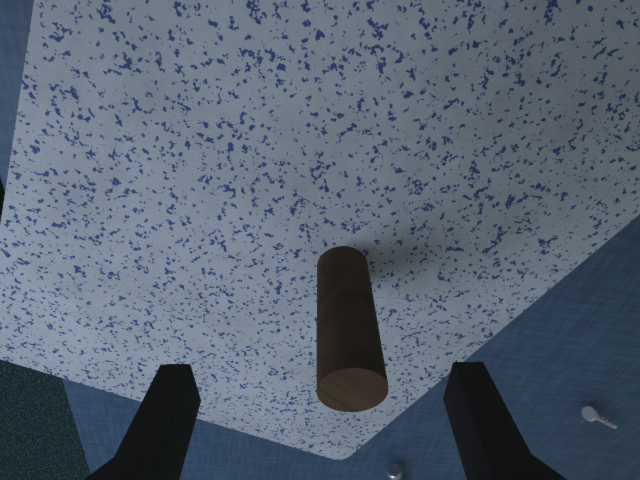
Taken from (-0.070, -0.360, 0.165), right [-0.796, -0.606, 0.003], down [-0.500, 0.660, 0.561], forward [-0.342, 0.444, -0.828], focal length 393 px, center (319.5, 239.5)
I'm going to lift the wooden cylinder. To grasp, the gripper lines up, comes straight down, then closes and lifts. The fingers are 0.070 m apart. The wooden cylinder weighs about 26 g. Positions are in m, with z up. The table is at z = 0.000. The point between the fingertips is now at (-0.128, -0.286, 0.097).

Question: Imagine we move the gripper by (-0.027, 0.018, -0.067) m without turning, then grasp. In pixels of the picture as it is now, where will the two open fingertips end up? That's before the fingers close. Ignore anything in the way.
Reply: (267, 299) and (419, 297)

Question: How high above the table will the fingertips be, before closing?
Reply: 0.030 m

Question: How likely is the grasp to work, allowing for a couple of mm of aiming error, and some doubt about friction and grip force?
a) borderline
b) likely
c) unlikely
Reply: b

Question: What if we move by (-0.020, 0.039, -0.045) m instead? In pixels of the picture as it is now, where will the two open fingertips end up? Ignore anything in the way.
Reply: (222, 356) and (383, 355)
